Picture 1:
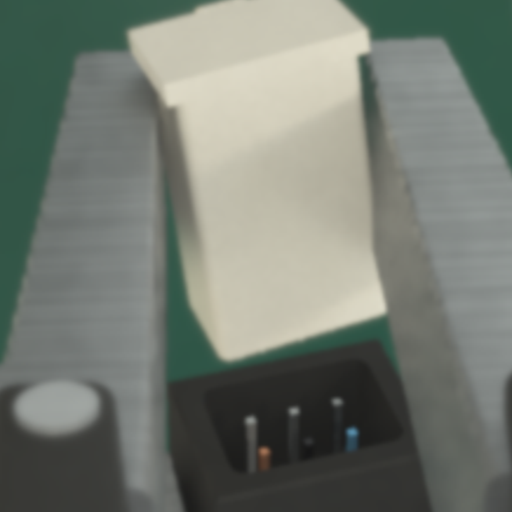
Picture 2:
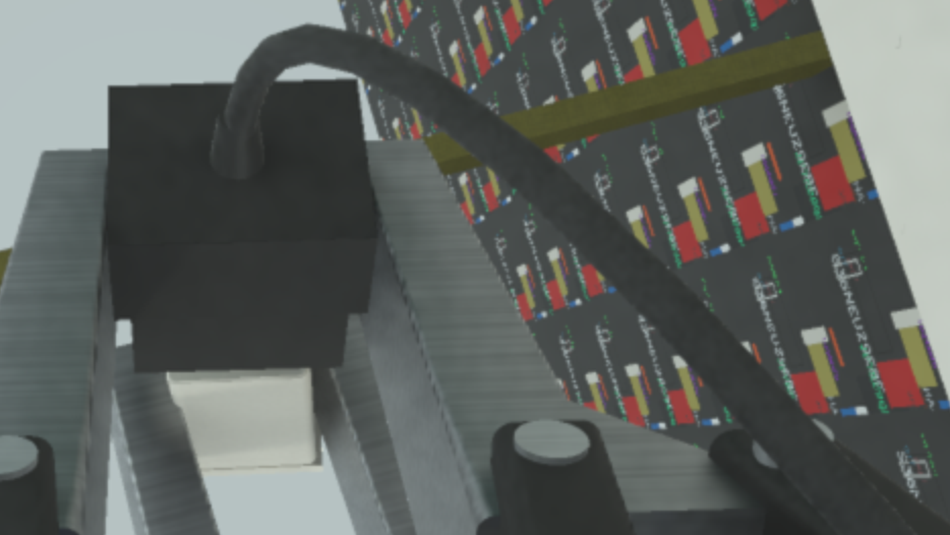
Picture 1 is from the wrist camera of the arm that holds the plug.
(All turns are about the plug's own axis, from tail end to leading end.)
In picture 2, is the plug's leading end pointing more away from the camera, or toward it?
Toward
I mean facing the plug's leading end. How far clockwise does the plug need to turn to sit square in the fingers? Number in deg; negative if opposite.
-16
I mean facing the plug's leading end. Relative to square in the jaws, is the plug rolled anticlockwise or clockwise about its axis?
Clockwise
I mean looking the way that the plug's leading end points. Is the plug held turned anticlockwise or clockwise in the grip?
Anticlockwise
